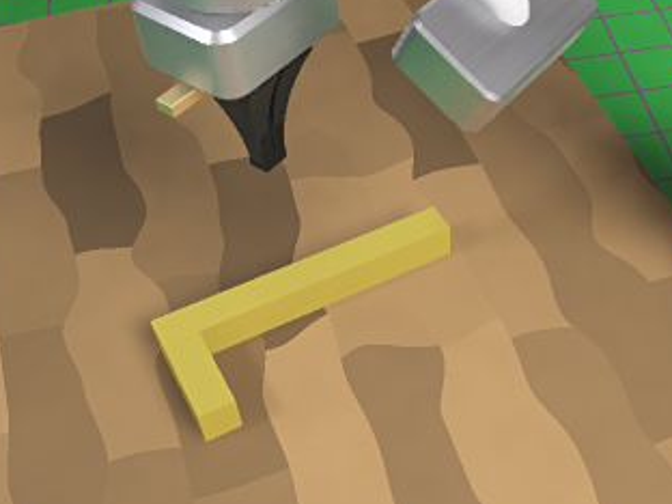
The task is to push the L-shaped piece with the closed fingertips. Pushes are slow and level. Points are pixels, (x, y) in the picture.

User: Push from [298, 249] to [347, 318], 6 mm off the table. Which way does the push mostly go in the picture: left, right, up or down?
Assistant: down

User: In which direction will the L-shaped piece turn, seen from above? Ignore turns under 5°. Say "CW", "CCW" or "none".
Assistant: CW
